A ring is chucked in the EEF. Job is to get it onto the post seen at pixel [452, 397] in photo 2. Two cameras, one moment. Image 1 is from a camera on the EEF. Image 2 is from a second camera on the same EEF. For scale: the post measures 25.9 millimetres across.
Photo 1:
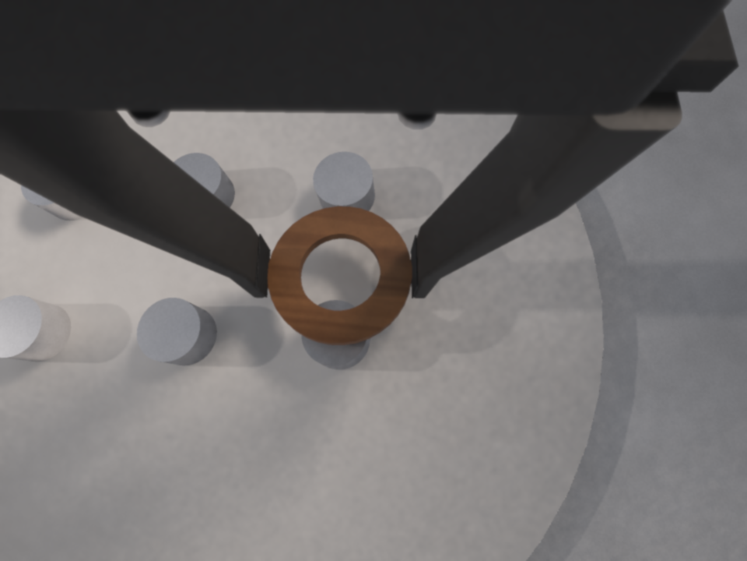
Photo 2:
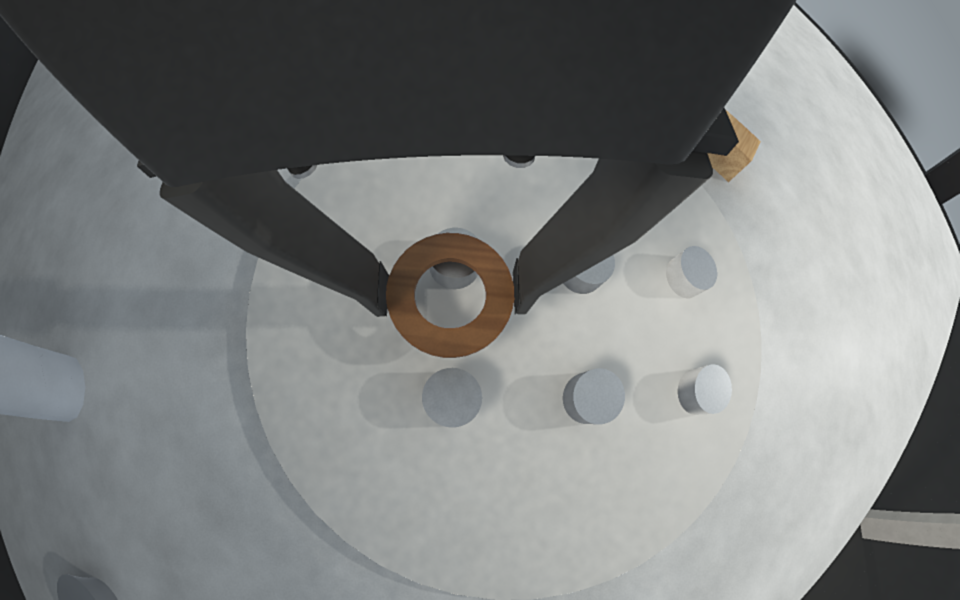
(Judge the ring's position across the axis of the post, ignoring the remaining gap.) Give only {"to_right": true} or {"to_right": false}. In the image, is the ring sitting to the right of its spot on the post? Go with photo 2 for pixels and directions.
{"to_right": false}
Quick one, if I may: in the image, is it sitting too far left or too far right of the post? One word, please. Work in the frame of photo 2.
left
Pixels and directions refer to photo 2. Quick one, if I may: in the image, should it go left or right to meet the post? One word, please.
right
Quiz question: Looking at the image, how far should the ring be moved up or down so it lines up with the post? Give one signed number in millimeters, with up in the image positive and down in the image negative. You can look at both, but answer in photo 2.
-44.6 mm
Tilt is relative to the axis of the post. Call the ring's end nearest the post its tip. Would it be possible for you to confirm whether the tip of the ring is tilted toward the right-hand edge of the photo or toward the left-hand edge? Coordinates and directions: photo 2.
It is tilted toward the right-hand edge.
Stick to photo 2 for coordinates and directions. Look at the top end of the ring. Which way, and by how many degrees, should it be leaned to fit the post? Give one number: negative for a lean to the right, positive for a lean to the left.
-2°
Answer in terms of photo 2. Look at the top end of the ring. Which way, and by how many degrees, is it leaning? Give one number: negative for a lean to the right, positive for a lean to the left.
+2°
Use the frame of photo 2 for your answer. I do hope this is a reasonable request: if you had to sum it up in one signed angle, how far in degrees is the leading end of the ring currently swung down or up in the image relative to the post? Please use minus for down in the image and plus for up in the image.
+3°
